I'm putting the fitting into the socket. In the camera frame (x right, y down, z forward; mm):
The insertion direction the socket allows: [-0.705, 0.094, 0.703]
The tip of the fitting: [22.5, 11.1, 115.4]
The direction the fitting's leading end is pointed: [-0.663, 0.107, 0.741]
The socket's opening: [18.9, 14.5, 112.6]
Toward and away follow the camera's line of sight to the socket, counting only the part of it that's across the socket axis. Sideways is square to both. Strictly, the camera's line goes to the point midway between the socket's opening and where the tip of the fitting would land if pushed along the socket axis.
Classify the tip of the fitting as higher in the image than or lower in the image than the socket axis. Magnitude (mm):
3.6 mm higher
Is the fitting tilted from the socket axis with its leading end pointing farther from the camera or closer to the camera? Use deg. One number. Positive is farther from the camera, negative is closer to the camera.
3.3
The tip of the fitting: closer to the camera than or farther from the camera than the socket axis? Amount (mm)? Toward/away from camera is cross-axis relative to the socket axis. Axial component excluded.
4.3 mm farther
